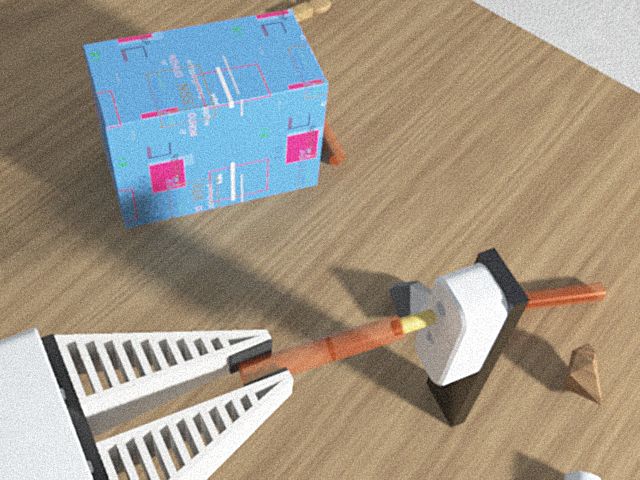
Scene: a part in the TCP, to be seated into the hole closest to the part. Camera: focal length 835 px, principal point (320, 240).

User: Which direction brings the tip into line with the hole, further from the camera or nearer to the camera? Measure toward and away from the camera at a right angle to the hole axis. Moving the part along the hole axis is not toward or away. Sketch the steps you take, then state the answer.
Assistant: Tip at (432, 316), hole at (440, 308)
Gap along the axis ≈ 3.2 mm
Pushed straight in, it lands at (438, 314)
Its miss has a component of 4.3 px further from the camera
Scale that way ≈ 0.82 px/mm
Offset = 4.3 / 0.82 = 5.2 mm
So: nearer
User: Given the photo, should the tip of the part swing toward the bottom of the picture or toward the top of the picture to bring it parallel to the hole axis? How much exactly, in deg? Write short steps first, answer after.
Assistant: Tip at (432, 316)
50 mm back along its center line: (336, 346)
If it were straight, that would be at (338, 351)
The difference has a component of 5.1 px toward the top of the picture
At about 2.18 px/mm, that's 5.1 / 2.18 = 2.3 mm
Its tail end leans asin(2.3 / 50) = 3° that way, so its tip points toward the bottom of the picture
So: 3° up
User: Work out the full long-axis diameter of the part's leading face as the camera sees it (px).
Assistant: 16
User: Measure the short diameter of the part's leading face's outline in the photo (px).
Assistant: 6
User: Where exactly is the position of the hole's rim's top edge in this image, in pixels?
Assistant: (437, 300)
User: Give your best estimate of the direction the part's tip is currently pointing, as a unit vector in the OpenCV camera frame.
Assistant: [0.93, -0.26, 0.26]
